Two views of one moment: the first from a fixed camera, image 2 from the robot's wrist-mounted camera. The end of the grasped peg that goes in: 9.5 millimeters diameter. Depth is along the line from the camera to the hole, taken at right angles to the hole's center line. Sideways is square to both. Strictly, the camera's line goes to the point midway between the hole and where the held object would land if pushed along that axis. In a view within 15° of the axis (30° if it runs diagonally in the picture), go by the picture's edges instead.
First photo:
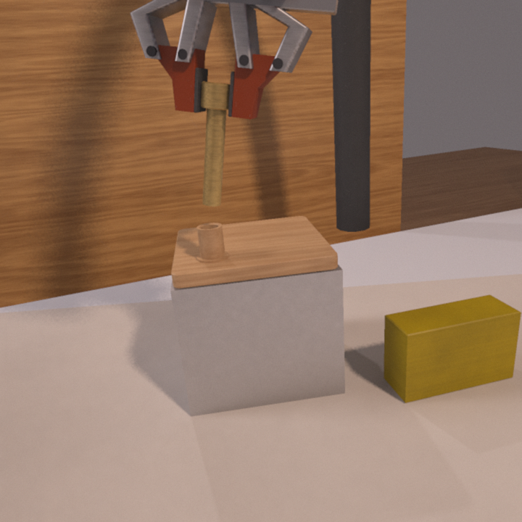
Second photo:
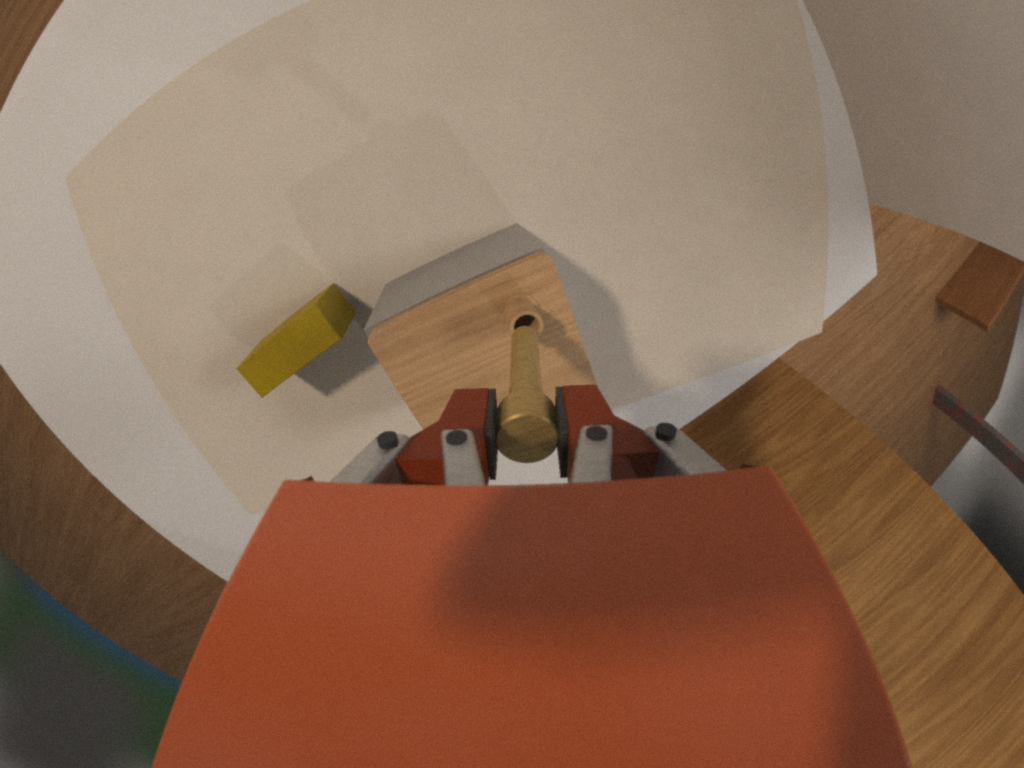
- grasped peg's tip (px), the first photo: (211, 203)
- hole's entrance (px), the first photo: (209, 226)
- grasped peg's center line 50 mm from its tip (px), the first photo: (217, 102)
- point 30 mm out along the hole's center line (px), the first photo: (202, 169)
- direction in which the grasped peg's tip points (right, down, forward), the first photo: [-0.09, 0.92, 0.37]
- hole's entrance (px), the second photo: (526, 327)
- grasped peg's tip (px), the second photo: (524, 338)
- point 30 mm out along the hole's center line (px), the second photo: (544, 361)
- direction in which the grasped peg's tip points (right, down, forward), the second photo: [0.02, -0.51, 0.86]
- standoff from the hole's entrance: 12 mm
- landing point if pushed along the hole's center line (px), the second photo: (518, 325)
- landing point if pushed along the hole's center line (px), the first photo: (214, 226)
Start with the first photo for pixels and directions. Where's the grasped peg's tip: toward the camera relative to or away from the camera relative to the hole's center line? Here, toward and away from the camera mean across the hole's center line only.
toward
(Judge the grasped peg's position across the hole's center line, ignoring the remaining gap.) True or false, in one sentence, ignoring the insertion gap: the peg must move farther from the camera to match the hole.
True, it must move farther from the camera.
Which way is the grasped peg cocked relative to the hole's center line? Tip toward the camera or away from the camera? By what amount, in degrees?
away, 3.3°
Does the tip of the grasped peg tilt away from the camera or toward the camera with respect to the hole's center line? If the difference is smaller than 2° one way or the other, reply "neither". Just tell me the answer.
away
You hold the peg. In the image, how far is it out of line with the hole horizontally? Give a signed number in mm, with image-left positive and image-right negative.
-3 mm
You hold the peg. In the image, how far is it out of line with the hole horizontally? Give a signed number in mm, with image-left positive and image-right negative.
-3 mm
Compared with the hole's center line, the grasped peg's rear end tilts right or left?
right
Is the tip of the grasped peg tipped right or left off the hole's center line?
left
